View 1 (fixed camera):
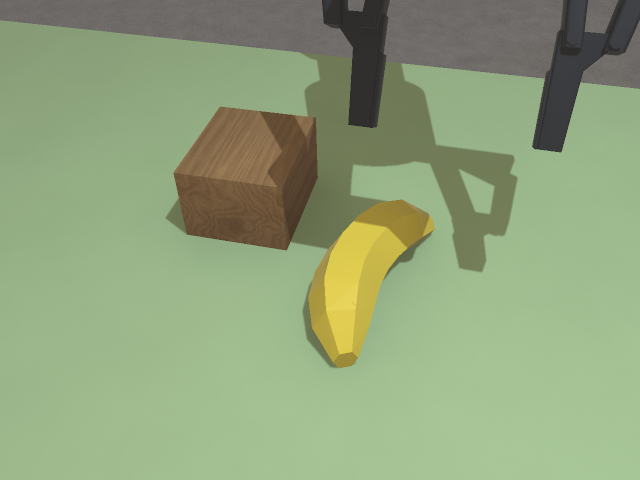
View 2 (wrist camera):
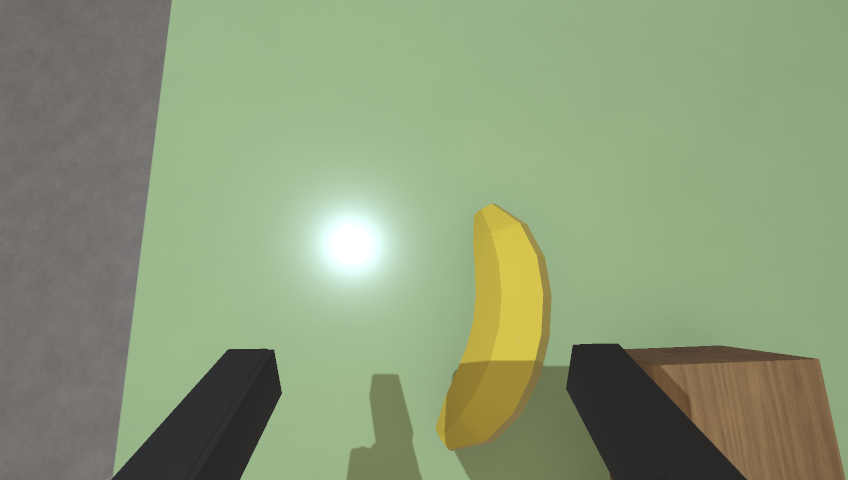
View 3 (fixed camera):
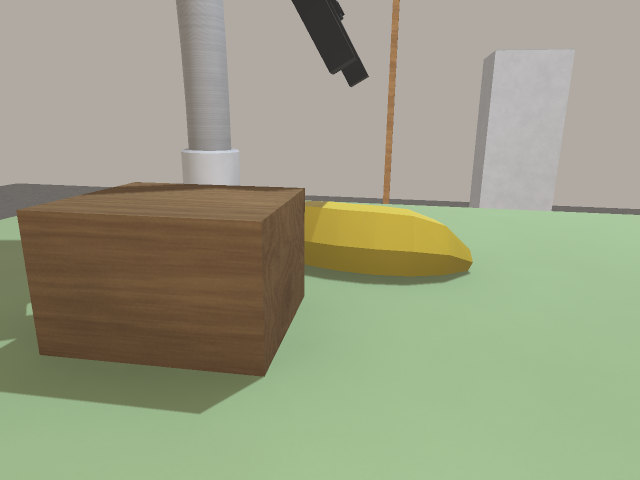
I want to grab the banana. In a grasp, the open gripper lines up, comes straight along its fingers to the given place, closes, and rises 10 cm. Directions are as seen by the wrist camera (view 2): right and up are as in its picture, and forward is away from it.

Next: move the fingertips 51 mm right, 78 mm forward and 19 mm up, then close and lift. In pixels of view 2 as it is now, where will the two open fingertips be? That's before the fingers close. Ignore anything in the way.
(466, 262) and (613, 260)

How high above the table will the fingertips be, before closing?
15 mm

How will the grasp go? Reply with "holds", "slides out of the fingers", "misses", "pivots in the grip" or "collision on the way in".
holds
